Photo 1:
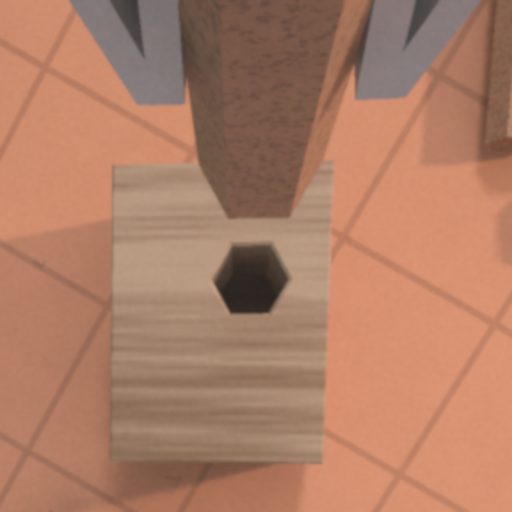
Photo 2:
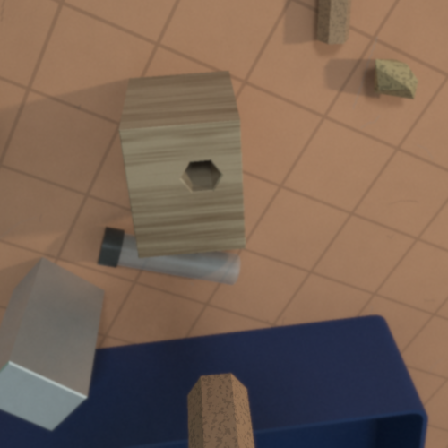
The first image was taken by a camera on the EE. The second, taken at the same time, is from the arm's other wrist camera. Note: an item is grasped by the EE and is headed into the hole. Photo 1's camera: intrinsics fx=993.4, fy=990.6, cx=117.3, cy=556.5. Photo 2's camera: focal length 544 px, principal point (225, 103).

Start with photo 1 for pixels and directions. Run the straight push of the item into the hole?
Yes. It's lined up and straight, so push it straight in.
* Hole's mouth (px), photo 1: (250, 279)
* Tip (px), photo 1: (260, 163)
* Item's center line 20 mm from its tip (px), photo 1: (265, 104)
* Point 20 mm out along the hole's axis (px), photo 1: (251, 263)
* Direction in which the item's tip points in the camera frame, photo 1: [0.12, -0.13, 0.99]
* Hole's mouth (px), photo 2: (201, 176)
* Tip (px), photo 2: (217, 392)
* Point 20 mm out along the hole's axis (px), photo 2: (203, 209)
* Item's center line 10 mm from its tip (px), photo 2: (220, 435)
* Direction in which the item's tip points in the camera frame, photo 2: [-0.08, -0.42, 0.90]
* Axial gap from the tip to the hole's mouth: 88.3 mm
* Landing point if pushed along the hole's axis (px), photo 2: (201, 176)
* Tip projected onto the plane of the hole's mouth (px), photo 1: (250, 279)
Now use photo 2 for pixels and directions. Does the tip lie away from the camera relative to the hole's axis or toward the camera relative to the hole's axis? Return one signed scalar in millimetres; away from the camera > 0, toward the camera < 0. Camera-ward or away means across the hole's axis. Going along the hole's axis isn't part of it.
0.0
